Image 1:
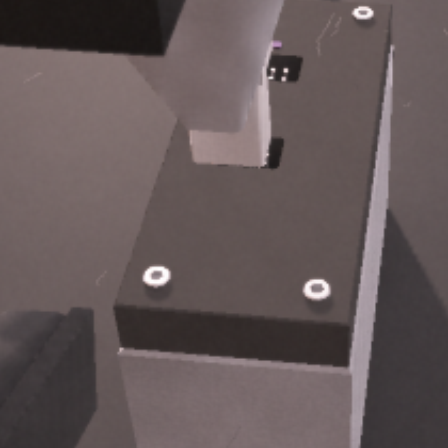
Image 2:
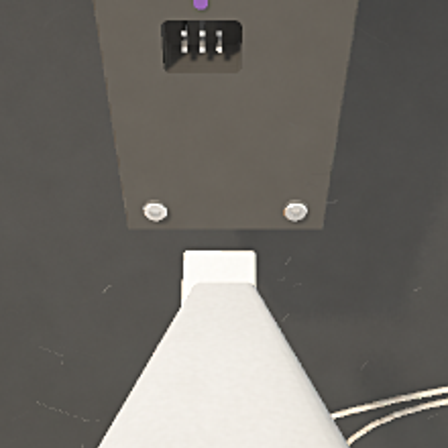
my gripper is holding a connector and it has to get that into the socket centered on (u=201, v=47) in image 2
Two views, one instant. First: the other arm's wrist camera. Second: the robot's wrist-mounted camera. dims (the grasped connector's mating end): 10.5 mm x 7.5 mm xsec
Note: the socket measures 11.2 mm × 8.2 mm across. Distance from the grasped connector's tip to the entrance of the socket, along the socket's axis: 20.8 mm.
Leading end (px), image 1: [232, 148]
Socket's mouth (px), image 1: [249, 151]
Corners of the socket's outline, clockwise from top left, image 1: [222, 133], [285, 138], [278, 169], [213, 164]
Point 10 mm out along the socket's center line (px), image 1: [246, 106]
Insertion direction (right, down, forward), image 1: [-0.01, 0.76, 0.65]
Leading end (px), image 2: [219, 266]
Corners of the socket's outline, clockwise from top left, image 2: [160, 20], [242, 20], [241, 73], [164, 73]
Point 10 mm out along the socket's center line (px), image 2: [200, 92]
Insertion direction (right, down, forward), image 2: [0.00, -0.83, 0.55]
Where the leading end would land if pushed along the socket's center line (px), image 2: [220, 171]
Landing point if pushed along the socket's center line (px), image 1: [240, 247]
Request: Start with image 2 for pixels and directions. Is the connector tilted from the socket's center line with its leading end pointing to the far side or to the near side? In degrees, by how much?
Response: Near side, 1°
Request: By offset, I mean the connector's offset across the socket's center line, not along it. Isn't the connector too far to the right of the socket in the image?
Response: Yes
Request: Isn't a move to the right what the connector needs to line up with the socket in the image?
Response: No
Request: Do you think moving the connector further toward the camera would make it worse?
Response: No
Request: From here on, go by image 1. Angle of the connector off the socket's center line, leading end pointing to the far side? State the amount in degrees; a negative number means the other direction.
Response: 1
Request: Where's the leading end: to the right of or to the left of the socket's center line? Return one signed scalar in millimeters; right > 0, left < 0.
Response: -3
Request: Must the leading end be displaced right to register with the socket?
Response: Yes
